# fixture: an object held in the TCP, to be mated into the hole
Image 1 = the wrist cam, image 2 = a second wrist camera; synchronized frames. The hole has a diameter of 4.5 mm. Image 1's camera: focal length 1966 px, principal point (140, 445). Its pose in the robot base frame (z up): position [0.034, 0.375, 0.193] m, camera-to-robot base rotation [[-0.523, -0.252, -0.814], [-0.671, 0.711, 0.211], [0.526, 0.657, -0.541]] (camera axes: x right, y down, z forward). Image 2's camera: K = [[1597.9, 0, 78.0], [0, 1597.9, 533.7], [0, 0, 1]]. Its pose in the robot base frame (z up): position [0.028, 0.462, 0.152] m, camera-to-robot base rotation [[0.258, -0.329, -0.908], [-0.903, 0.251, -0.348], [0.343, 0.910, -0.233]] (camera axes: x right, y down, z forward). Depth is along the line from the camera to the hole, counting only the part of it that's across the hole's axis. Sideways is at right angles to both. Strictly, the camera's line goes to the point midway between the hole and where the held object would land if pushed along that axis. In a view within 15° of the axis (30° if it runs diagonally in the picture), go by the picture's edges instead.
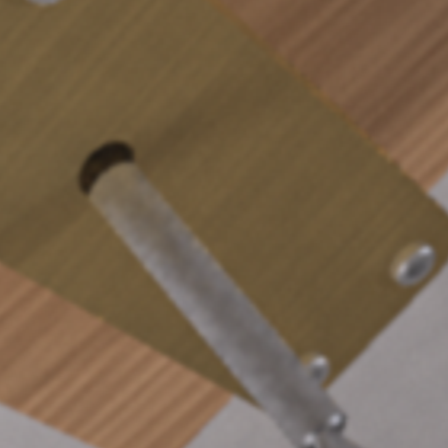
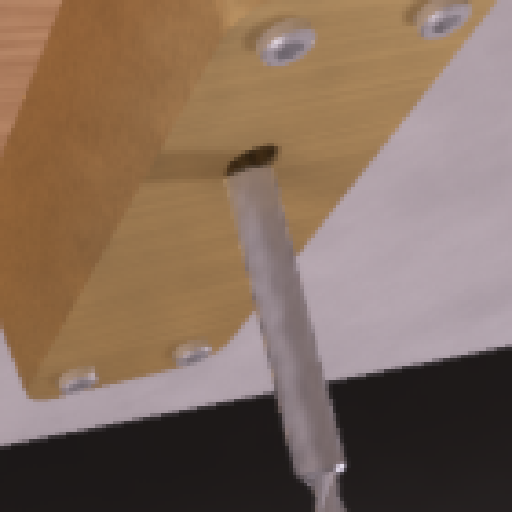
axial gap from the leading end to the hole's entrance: 0.1 cm
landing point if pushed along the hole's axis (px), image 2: (245, 166)
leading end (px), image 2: (248, 171)

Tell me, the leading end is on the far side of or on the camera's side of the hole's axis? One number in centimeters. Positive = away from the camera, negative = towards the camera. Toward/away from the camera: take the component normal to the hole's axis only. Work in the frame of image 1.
0.1

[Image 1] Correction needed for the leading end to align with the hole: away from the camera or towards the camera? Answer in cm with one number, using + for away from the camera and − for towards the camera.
-0.1
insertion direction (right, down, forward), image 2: [-0.34, -0.91, 0.23]

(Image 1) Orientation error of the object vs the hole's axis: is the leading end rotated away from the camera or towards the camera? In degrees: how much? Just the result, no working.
12 degrees towards

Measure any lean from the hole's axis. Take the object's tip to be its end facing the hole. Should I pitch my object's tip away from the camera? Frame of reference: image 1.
Yes.
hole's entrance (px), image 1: (106, 168)
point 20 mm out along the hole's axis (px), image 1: (253, 333)
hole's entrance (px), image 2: (252, 161)
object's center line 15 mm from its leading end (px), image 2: (289, 340)
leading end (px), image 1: (109, 179)
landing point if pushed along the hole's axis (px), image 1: (106, 175)
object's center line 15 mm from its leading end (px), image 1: (227, 320)
